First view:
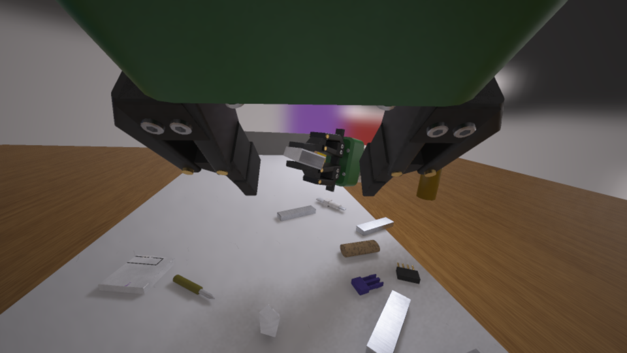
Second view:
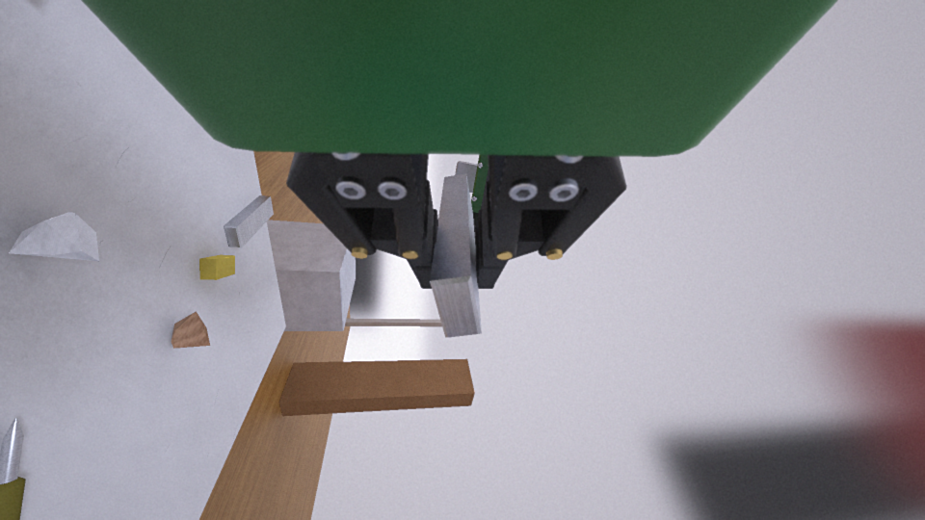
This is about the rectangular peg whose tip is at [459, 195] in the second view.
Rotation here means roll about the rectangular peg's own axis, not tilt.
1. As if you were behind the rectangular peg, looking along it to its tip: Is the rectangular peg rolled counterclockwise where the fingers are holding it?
Yes
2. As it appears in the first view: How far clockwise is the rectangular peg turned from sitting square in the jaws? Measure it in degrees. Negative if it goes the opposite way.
10
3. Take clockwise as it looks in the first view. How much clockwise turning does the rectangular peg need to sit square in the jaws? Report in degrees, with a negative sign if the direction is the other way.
-10
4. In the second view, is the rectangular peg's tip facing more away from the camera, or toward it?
Away
